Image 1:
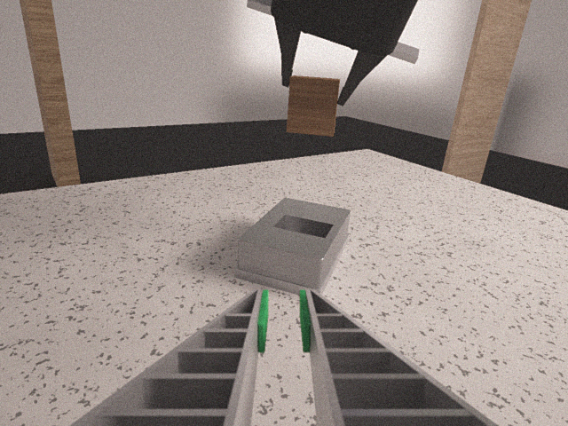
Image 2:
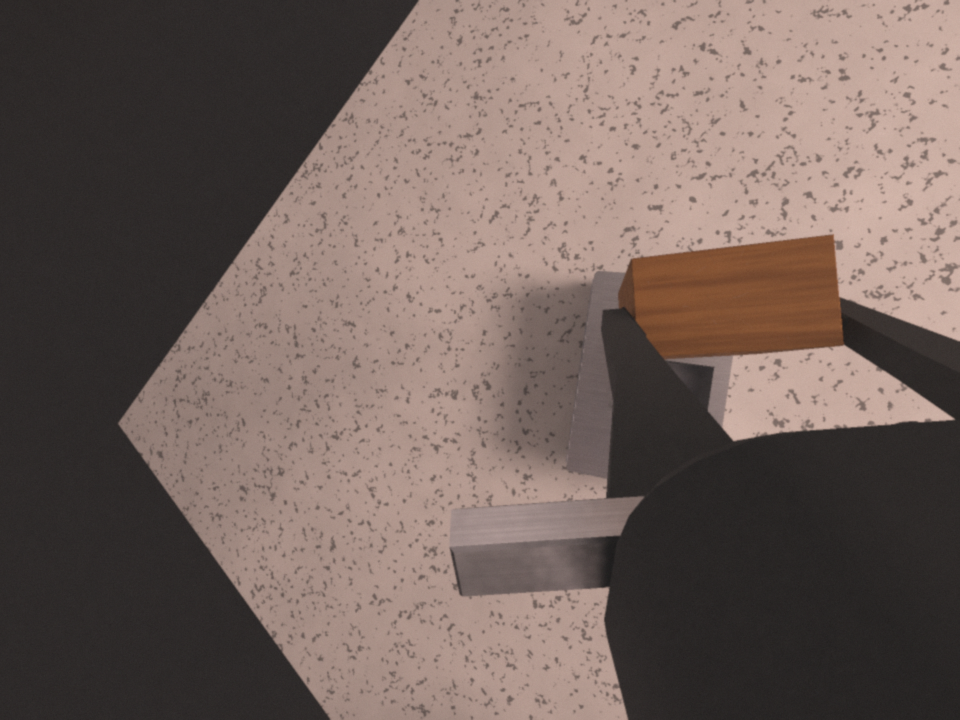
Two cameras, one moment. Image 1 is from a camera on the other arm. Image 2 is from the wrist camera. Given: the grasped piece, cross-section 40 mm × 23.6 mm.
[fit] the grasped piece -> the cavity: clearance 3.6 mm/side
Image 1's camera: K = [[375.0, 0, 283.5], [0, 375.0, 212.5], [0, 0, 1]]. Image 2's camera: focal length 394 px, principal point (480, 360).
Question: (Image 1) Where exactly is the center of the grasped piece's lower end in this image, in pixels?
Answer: (310, 131)
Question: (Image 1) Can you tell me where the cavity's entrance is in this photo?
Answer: (304, 225)
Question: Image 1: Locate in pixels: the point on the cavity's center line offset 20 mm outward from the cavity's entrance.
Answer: (305, 205)
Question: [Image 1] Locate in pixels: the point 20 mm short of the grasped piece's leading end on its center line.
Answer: (313, 108)
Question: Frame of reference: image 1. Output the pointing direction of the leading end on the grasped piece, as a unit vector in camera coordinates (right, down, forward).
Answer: [-0.06, 0.92, 0.39]
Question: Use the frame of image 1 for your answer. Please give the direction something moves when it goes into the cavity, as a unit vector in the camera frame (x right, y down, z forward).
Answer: [-0.06, 0.92, 0.39]
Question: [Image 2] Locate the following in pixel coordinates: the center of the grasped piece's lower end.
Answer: (683, 322)
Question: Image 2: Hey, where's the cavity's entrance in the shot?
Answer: (659, 389)
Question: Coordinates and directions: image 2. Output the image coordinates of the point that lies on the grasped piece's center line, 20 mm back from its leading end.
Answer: (700, 314)
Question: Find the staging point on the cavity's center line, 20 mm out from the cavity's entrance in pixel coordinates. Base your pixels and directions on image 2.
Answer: (666, 391)
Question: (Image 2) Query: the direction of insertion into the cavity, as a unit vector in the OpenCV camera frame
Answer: [0.27, 0.03, 0.96]
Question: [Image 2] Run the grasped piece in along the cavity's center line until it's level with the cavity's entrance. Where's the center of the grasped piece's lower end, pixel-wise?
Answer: (649, 340)
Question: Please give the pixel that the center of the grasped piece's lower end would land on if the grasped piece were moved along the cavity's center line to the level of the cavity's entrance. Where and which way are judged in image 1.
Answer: (303, 214)
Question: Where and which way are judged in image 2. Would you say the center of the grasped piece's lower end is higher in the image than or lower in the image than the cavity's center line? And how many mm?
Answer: Higher, 25.7 mm
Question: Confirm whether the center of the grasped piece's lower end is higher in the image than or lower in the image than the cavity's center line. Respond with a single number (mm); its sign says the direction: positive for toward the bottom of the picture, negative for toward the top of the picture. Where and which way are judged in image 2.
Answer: -25.7
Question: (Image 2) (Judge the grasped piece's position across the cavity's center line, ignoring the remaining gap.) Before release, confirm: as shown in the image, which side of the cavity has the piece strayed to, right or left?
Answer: Left
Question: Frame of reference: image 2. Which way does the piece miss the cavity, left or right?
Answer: left
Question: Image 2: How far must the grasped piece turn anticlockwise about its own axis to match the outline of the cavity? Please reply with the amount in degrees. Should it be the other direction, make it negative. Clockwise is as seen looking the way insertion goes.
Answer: -11
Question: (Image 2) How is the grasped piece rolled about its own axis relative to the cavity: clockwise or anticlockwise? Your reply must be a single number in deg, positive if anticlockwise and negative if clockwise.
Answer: 11
